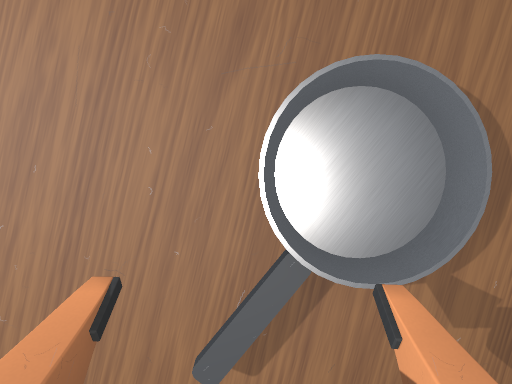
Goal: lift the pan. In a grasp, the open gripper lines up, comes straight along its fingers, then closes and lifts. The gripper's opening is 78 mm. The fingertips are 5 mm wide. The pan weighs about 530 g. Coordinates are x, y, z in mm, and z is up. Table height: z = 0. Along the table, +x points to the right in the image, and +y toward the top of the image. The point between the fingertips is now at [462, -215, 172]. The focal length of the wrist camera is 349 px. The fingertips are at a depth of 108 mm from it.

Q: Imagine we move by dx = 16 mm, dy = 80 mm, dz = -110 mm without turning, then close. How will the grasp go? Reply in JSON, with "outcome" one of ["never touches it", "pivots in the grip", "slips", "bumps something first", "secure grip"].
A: {"outcome": "never touches it"}

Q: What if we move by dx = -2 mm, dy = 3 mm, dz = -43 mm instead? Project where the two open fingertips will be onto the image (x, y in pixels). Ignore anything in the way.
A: [152, 243] and [333, 248]

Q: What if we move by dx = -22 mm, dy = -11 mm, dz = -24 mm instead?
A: [89, 290] and [294, 295]
